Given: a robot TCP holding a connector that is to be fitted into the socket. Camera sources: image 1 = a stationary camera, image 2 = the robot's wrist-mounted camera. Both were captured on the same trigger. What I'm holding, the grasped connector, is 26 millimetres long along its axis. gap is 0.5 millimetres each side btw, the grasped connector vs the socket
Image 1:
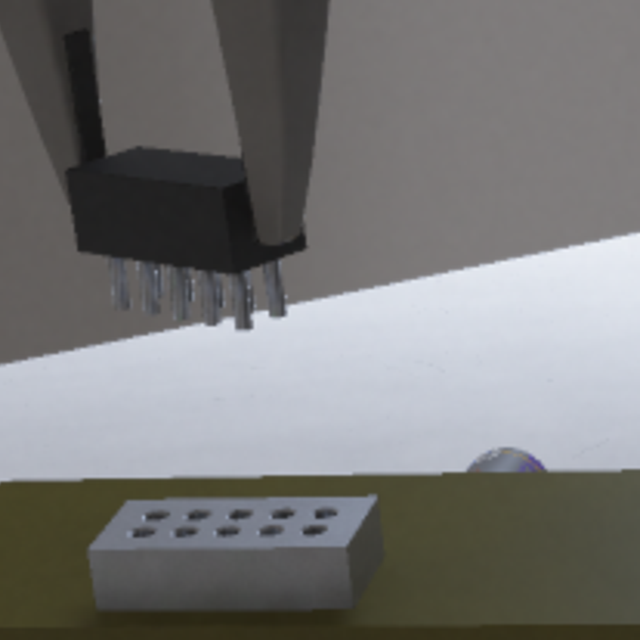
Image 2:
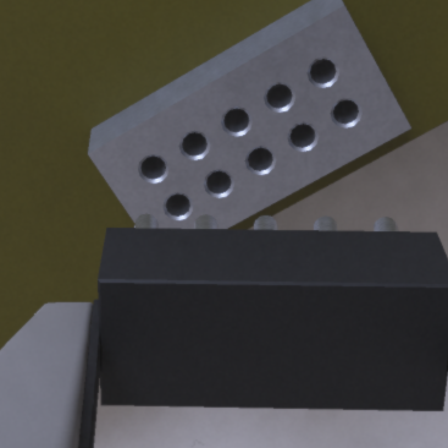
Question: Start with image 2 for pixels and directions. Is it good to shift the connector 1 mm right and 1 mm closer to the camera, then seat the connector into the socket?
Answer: Not yet. Twist the connector 31.3° counterclockwise, as seen from its rear end. Then make that move, and guide it straight in.
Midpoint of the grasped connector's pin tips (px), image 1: (199, 312)
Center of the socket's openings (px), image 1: (233, 522)
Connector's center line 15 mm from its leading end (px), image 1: (187, 227)
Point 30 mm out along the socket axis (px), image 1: (212, 363)
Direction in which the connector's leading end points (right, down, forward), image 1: [0.12, 0.92, 0.38]
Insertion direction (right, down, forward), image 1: [0.11, 0.91, 0.41]
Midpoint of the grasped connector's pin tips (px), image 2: (264, 253)
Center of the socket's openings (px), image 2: (248, 141)
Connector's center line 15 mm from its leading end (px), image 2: (269, 304)
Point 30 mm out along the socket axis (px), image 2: (262, 217)
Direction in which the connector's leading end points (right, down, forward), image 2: [0.03, -0.44, 0.90]
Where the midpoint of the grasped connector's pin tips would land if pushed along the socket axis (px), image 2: (246, 146)
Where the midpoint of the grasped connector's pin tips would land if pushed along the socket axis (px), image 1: (228, 523)
